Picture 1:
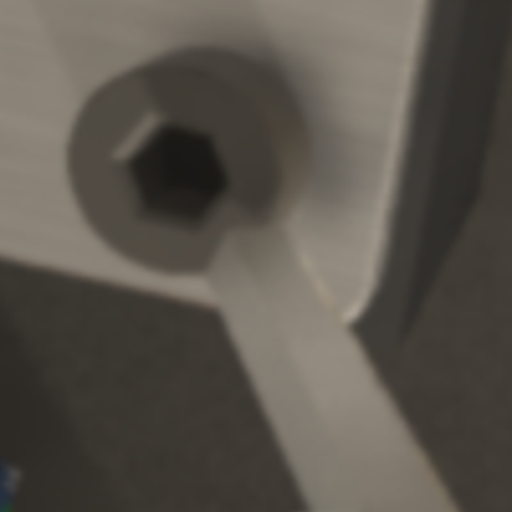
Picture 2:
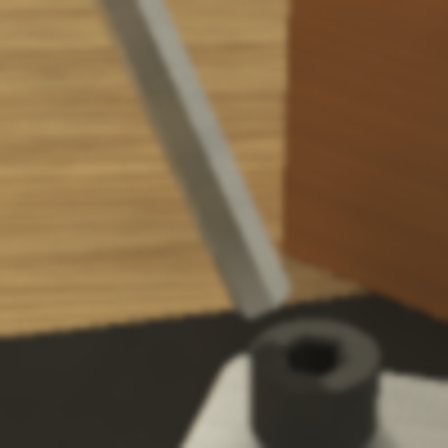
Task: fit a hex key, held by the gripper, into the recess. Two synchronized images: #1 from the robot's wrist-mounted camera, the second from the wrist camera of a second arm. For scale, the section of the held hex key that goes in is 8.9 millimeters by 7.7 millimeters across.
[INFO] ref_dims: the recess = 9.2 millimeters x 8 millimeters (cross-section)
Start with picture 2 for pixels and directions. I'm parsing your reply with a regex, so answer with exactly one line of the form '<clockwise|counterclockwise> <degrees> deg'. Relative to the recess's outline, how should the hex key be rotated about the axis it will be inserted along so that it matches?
clockwise 14 deg

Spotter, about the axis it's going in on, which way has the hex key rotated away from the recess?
Counterclockwise

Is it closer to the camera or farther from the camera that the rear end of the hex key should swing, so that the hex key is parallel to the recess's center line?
closer

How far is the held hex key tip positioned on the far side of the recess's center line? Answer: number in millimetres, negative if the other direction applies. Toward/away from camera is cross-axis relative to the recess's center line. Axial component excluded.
+7.6

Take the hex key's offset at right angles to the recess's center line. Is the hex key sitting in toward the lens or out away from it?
out
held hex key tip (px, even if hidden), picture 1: (257, 268)
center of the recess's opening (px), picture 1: (174, 173)
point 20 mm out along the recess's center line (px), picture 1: (102, 225)
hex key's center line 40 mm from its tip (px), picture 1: (354, 453)
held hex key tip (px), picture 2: (264, 303)
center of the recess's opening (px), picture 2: (314, 354)
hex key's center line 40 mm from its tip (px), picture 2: (152, 56)
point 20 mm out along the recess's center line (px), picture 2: (316, 233)
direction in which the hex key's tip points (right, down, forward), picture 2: [0.36, 0.83, 0.42]
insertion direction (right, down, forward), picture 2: [-0.03, 0.84, 0.55]
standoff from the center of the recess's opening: 3.7 mm
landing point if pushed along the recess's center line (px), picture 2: (264, 324)
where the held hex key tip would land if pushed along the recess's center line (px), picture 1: (267, 257)

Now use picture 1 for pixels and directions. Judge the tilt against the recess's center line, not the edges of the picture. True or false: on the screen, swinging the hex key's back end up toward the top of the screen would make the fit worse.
False

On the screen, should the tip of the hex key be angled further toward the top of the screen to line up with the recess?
No
